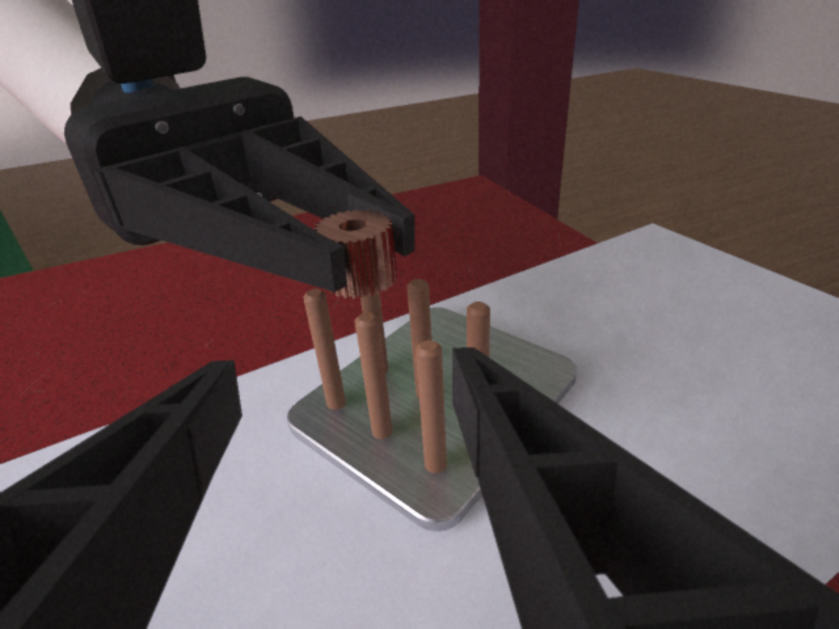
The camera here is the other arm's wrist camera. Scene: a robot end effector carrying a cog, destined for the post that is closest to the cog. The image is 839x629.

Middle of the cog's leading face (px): (360, 278)
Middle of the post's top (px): (366, 316)
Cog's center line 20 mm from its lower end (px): (353, 226)
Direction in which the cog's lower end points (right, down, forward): [0.06, 0.83, 0.56]
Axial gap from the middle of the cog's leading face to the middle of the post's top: 16.4 mm
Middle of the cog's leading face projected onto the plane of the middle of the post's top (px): (366, 317)
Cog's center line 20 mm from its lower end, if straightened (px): (353, 226)
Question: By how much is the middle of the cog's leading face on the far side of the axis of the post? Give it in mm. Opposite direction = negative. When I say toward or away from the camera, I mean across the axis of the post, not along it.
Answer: -0.1
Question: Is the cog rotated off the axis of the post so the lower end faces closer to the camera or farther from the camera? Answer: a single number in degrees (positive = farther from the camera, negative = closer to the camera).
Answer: 0
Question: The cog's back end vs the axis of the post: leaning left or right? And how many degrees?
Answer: 0 degrees
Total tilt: 0 degrees
